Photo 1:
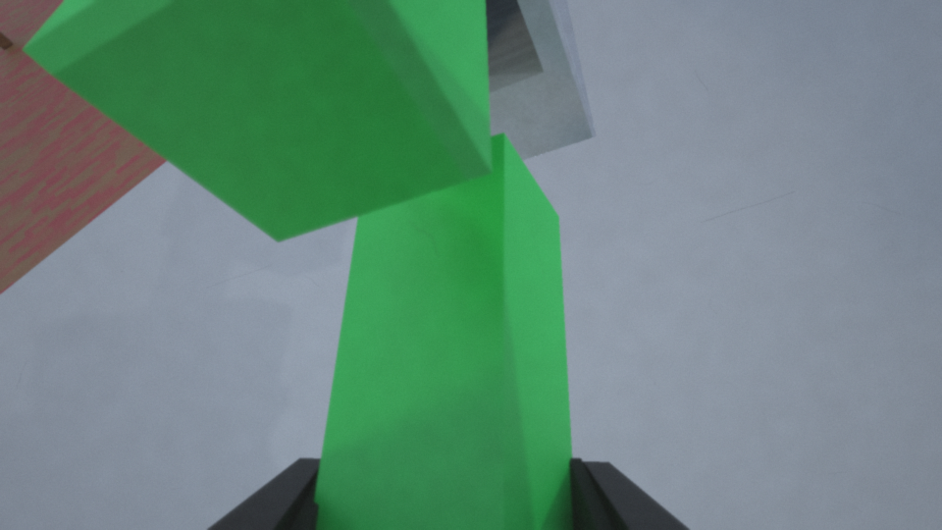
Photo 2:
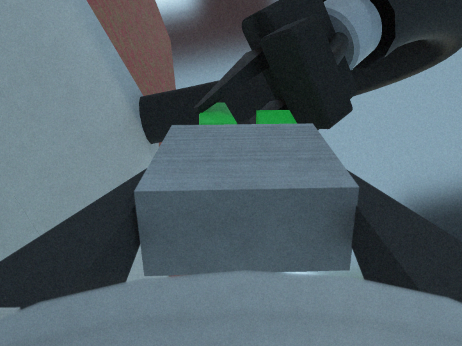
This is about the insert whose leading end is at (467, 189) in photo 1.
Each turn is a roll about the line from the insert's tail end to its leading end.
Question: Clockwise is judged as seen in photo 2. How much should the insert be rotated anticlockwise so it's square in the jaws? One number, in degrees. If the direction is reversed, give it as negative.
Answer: 29
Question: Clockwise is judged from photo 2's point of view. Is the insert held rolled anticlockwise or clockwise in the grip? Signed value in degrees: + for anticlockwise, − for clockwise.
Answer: -29
